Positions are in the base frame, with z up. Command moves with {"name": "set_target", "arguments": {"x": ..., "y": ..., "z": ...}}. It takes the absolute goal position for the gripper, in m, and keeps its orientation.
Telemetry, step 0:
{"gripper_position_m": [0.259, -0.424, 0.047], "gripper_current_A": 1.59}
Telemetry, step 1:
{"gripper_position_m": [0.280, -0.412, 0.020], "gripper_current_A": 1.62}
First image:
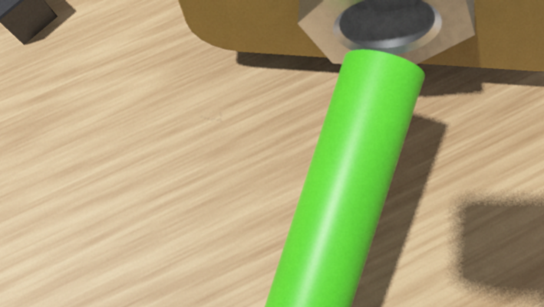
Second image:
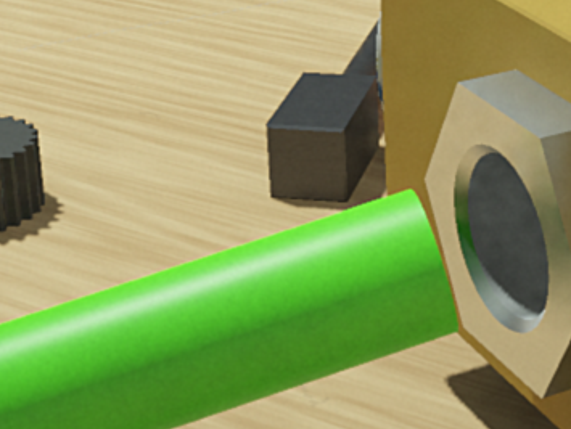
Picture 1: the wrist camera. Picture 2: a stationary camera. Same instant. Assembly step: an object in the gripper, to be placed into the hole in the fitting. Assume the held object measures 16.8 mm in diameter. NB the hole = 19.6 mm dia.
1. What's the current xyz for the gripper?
[0.280, -0.412, 0.020]
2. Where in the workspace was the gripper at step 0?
[0.259, -0.424, 0.047]
